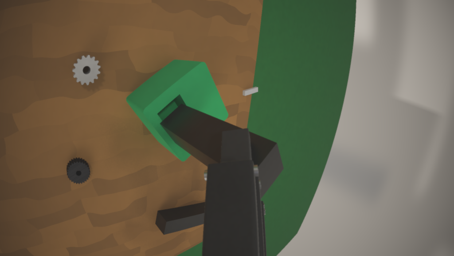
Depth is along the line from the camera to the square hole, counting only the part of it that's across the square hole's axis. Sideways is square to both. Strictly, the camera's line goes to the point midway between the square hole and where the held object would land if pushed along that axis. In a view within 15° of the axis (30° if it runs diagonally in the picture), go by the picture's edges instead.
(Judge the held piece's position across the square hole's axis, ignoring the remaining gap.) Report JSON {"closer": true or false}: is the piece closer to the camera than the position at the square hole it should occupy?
{"closer": false}
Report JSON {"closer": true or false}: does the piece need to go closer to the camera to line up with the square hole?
{"closer": true}
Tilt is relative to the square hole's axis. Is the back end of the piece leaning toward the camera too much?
Yes
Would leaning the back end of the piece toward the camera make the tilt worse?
Yes
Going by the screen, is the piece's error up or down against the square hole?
The error is down on the screen.
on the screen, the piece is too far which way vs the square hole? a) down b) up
a
